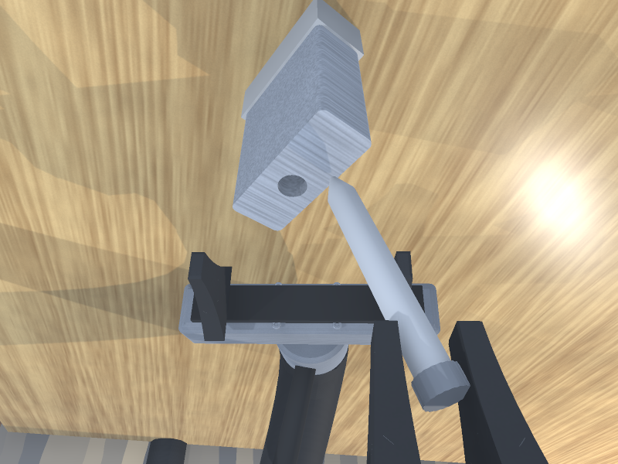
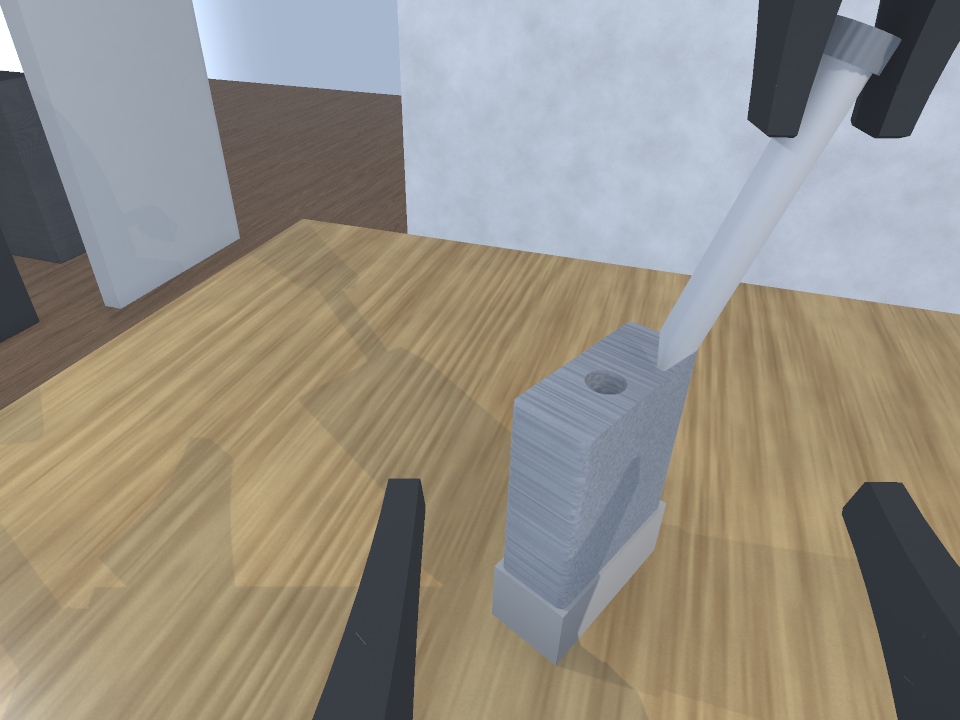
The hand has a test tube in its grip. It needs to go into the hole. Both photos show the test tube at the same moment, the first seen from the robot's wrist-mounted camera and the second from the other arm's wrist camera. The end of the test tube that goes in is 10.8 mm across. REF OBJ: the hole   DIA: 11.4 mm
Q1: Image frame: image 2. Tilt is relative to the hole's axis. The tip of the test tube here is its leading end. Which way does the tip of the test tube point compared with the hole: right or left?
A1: Left

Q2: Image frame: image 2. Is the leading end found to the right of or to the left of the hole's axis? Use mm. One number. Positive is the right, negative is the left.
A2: 13.7

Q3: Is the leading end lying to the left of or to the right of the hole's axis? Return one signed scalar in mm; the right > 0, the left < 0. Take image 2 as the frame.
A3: 13.7

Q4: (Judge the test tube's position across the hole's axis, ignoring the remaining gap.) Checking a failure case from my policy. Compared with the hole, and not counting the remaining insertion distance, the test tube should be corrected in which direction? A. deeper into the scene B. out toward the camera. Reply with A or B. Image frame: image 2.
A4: B

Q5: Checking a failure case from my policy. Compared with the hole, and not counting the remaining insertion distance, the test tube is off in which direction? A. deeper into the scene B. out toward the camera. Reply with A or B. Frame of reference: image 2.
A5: A
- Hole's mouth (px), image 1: [292, 186]
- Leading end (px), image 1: [332, 179]
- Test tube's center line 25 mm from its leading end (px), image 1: [357, 225]
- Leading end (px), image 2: [661, 368]
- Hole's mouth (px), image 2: [605, 382]
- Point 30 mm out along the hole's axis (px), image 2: [622, 281]
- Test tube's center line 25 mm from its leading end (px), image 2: [708, 291]
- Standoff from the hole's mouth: 2.1 mm
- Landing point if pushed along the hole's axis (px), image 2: [660, 374]
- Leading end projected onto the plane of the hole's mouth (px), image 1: [332, 175]

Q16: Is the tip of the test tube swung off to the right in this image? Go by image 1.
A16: No.
